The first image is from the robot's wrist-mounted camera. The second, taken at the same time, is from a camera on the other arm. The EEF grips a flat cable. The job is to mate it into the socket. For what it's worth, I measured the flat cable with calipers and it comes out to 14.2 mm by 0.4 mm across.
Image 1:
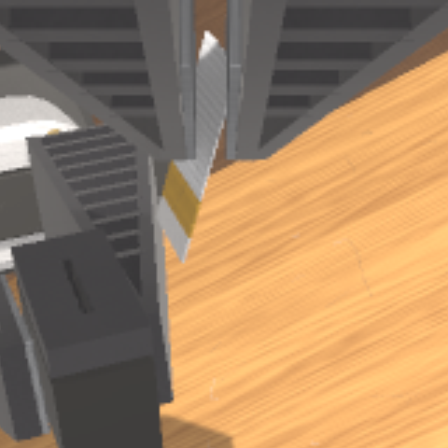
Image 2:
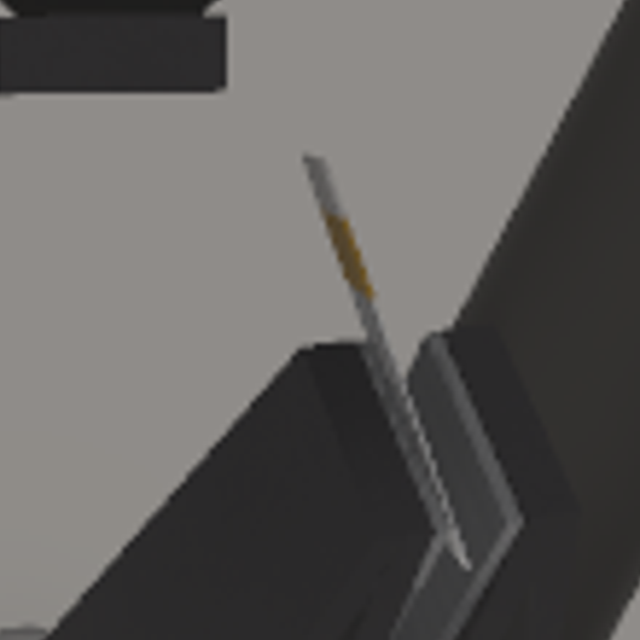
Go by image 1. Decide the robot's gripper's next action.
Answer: Swing the flat cable's tail end 18 degrees to the left and 5 degrees nearer to the camera, pivoting on its leading end. Move the flat cable 14.6 mm to the left and 1.0 mm nearer to the camera. Then slide it straight in.
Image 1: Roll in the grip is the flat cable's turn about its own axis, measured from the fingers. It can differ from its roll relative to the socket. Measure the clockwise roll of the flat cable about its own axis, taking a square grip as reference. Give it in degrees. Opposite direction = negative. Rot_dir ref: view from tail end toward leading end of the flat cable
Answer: -18
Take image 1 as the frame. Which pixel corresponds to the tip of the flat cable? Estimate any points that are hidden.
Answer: (169, 239)
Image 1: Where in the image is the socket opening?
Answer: (76, 284)
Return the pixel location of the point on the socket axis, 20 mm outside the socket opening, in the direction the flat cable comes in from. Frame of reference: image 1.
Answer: (59, 166)
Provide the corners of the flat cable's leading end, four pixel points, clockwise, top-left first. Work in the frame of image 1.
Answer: (156, 217), (158, 218), (183, 262), (181, 262)
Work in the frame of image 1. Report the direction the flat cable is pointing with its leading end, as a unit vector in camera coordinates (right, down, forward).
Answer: [-0.26, 0.86, 0.44]
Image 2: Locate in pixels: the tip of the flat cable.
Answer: (313, 159)
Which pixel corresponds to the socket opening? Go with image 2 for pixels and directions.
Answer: (110, 85)
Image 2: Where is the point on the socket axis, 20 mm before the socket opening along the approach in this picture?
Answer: (114, 366)
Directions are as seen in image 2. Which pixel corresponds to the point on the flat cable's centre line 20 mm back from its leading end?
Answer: (406, 419)
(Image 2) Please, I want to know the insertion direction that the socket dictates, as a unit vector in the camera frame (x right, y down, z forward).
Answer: [-0.01, -1.00, -0.07]
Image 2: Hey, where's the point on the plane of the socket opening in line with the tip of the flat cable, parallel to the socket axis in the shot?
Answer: (313, 82)
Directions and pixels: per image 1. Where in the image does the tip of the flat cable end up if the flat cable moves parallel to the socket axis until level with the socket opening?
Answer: (172, 270)
